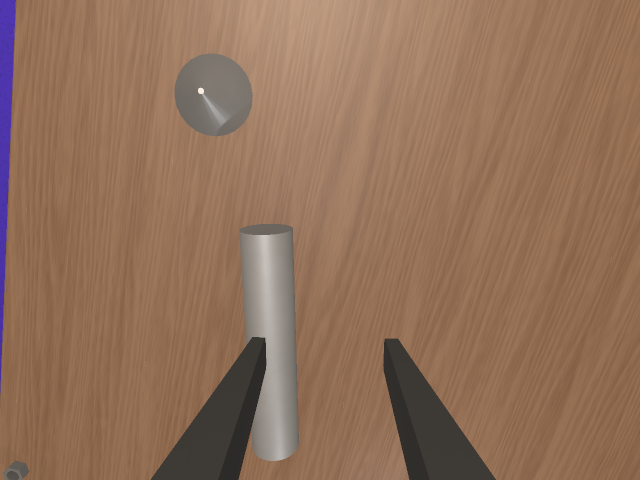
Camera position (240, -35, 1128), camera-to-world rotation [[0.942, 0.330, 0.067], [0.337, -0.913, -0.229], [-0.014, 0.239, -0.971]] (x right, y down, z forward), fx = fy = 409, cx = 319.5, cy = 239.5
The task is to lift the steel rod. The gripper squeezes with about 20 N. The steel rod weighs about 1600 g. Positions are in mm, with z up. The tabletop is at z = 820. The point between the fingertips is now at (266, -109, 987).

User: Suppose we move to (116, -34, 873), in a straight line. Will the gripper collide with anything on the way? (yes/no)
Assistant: no

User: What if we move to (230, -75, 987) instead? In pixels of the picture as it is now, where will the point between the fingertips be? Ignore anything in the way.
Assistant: (262, 238)

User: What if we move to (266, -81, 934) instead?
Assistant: (344, 249)
